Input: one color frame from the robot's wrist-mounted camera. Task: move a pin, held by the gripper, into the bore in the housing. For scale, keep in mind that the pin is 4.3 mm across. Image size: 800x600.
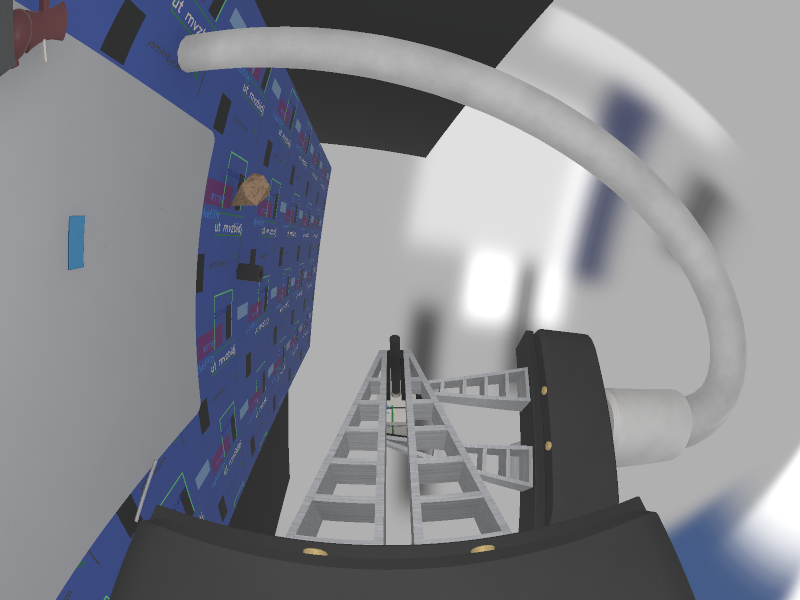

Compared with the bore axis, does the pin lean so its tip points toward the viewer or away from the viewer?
Toward
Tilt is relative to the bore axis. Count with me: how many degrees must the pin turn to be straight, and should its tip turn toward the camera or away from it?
10 degrees, away from the camera.
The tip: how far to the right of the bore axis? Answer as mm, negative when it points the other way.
0.1
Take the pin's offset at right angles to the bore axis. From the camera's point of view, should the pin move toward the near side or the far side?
Toward the far side.
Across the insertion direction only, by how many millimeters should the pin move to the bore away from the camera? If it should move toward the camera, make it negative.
+2.9 mm
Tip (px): [396, 390]
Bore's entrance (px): [395, 392]
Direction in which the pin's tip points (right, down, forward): [0.00, 0.79, 0.61]
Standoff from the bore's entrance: 9.1 mm
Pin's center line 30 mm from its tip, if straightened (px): [395, 358]
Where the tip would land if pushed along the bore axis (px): [396, 397]
